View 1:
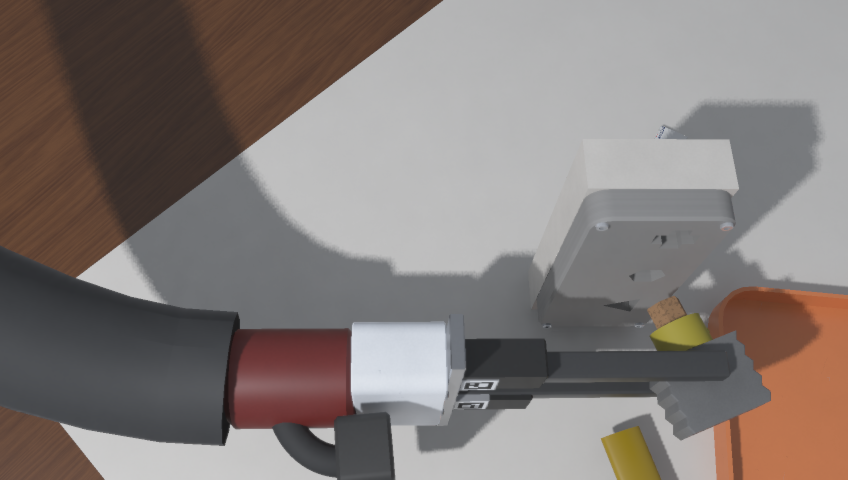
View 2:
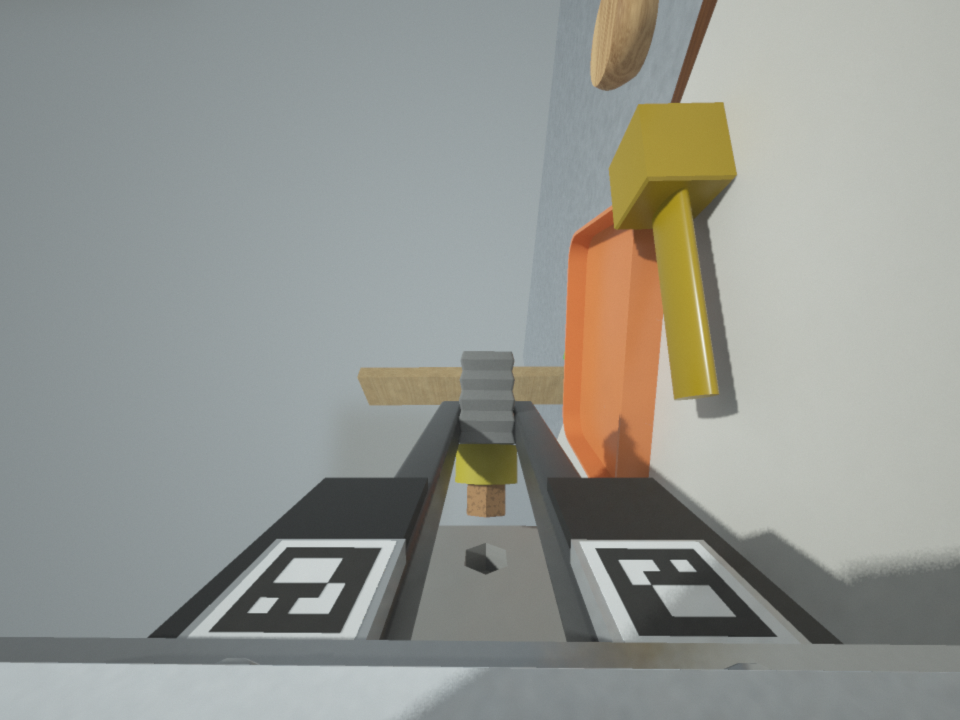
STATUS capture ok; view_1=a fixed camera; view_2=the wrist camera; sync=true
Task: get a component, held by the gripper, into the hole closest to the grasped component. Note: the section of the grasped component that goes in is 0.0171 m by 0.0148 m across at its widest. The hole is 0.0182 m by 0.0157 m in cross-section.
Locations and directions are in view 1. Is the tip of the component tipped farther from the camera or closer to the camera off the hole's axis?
closer
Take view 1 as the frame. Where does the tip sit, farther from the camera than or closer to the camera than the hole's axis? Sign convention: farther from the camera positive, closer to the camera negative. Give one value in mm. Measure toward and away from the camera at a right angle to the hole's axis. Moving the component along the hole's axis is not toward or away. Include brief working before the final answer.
View 1: tip at (662, 303), hole at (647, 275)
View 2: tip at (486, 514), hole at (485, 557)
Let g be the gap along the axis, d the offset away from view 1's camera, and s the offset to the right in view 1
s ≈ 5.1 mm
In view 1 it looks 14.0 mm out along the axis: 0.94 g + 0.35 d = 14.0
In view 2 it looks 0.2 mm across the axis (right is positive): 0.95 d - 0.32 s = 0.2
Solving: g = 14.2 mm, d = 1.9 mm
Final answer: 1.9
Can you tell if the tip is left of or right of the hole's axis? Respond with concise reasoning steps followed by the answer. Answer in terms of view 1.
Tip at (662, 303), hole at (647, 275)
Gap along the axis ≈ 14.2 mm
Pushed straight in, it lands at (658, 275)
Its miss has a component of 10.9 px right
Scale that way ≈ 2.12 px/mm
Offset = 10.9 / 2.12 = 5.1 mm
Final answer: right
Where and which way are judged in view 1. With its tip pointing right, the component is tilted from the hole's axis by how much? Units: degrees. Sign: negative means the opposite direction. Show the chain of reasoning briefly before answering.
Tip at (662, 303)
50 mm back along its center line: (713, 399)
If it were straight, that would be at (677, 406)
The difference has a component of 37.8 px right
At about 2.27 px/mm, that's 37.8 / 2.27 = 16.7 mm
Its tail end leans asin(16.7 / 50) = 20° that way, so its tip points left
Final answer: -20
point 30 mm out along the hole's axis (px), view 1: (655, 334)
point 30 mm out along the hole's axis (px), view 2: (485, 481)
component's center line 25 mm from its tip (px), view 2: (486, 448)
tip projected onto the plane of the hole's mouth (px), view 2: (486, 548)
